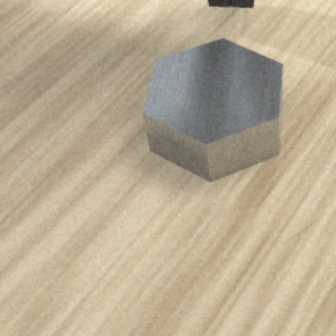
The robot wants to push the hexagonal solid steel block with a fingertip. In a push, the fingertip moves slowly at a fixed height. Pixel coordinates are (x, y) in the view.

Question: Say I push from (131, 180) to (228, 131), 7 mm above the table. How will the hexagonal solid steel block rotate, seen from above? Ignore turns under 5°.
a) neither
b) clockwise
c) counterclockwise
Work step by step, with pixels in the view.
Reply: In the view, it goes mostly right.
The center of mass is at (217, 107). Projected to the push's height, it's at (217, 112).
The push's line passes below the center of mass.
Pushing right, below the center of mass, turns it counterclockwise.
Answer: c
